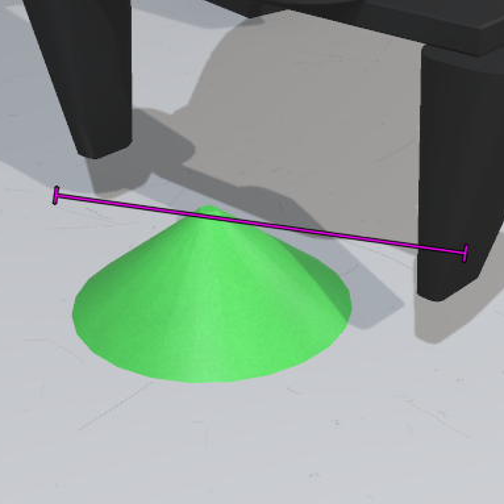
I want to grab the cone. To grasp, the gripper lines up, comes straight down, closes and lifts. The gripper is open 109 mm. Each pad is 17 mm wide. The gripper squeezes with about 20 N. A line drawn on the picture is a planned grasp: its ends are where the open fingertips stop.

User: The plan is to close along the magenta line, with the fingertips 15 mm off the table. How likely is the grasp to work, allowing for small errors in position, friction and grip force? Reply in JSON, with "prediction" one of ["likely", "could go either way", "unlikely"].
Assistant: {"prediction": "unlikely"}
